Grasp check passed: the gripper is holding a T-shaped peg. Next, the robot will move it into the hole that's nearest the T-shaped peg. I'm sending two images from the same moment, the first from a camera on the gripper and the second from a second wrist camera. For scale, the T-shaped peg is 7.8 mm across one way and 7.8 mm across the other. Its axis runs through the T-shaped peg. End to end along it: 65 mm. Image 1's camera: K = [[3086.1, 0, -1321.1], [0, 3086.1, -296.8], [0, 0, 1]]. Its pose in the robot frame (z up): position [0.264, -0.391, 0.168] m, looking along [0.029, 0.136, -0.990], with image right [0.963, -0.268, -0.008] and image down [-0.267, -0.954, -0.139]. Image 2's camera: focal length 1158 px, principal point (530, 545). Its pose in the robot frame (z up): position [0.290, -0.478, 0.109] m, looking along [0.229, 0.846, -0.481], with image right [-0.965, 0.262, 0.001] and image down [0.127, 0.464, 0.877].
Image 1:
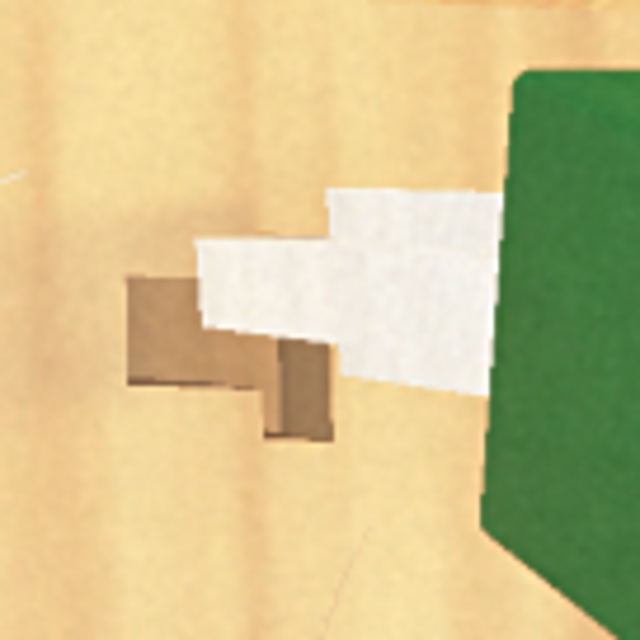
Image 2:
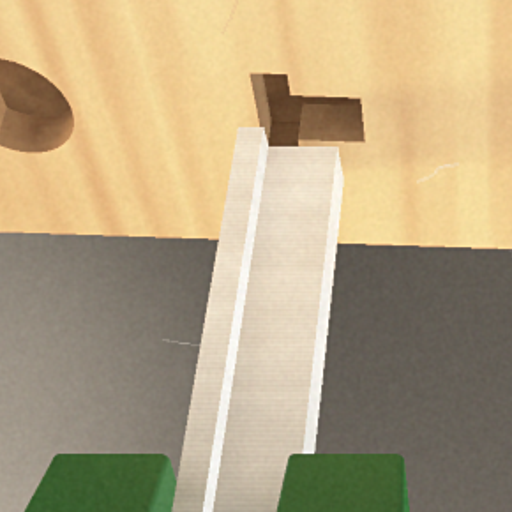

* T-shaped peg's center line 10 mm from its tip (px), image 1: (416, 293)
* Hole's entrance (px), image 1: (228, 334)

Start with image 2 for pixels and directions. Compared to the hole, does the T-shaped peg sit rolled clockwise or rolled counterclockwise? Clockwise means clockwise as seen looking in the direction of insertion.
Counterclockwise

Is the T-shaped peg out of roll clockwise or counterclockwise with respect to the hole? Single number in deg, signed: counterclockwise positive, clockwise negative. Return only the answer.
3
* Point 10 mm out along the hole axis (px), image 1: (349, 350)
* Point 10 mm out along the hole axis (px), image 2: (299, 206)
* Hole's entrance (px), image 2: (310, 118)
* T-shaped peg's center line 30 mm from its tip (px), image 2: (254, 458)
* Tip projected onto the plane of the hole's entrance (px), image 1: (259, 278)

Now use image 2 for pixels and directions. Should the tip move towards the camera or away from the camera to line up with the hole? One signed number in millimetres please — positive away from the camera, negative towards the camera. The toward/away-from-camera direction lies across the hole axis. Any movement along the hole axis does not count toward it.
-2.7
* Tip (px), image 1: (288, 281)
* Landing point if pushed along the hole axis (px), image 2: (297, 140)

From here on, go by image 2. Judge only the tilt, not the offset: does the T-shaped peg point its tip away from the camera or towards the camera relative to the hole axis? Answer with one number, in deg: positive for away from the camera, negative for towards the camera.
0

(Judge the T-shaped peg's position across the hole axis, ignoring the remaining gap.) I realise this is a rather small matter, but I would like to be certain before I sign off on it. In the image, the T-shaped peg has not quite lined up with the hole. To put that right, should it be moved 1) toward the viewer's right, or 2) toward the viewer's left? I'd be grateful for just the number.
1

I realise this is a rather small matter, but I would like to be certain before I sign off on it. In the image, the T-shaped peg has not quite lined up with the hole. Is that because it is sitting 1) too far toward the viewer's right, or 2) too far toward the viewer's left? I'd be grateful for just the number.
2
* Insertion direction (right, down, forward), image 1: [0.01, 0.14, 0.99]
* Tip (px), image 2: (294, 161)
